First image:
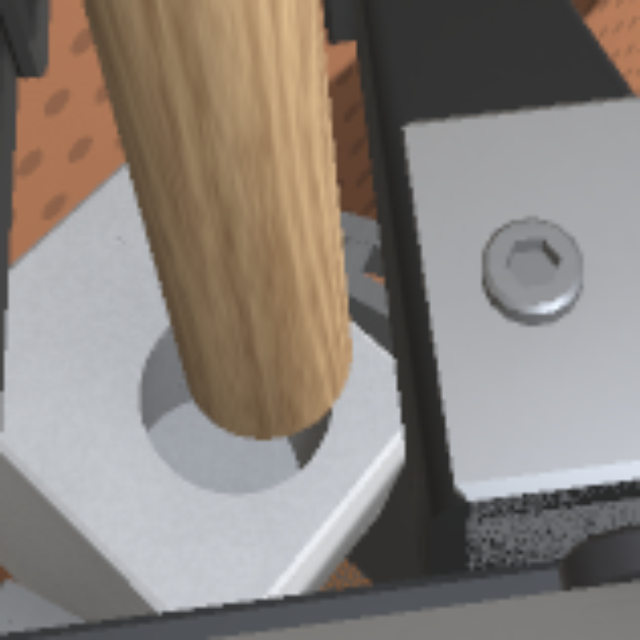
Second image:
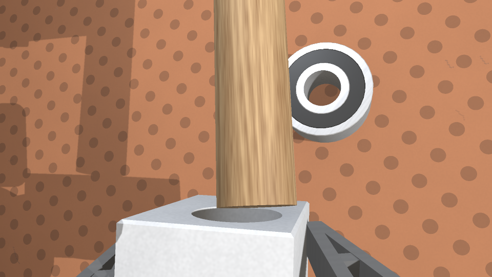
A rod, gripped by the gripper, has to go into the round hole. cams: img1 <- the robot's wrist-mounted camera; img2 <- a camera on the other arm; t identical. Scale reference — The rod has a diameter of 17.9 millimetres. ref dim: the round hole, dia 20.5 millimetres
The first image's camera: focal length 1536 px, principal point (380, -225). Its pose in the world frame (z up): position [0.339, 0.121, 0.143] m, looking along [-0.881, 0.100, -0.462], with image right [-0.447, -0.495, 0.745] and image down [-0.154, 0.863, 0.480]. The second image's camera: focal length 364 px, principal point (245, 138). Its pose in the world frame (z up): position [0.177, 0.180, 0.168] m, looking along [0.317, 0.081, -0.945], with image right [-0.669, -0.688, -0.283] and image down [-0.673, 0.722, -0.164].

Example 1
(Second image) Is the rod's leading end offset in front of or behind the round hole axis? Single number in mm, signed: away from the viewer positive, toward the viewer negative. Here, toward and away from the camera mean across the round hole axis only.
-1.1
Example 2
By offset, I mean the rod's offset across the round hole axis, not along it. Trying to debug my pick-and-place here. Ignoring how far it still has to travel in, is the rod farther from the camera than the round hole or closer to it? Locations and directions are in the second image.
Closer
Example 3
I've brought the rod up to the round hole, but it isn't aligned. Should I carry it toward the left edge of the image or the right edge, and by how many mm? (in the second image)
The left edge, 4.4 mm
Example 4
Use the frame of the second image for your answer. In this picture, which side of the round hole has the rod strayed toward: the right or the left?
It has strayed toward the right.
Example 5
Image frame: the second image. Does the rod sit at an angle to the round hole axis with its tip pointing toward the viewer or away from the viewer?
toward
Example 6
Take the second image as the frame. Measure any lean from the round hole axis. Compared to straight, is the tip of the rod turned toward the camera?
Yes
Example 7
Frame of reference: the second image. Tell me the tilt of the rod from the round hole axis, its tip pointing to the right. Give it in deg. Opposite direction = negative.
3.5
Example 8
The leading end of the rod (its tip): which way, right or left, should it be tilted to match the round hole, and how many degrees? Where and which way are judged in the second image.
Left, 3.5°
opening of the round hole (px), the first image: (237, 392)
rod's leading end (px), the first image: (268, 354)
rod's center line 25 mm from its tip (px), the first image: (247, 237)
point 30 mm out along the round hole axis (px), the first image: (269, 262)
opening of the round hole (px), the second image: (236, 213)
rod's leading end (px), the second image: (256, 206)
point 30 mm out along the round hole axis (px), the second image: (240, 81)
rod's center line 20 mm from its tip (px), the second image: (253, 120)
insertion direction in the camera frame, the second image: [-0.03, 1.00, -0.03]
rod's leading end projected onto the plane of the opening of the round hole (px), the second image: (256, 214)
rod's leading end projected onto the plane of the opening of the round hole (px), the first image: (266, 361)
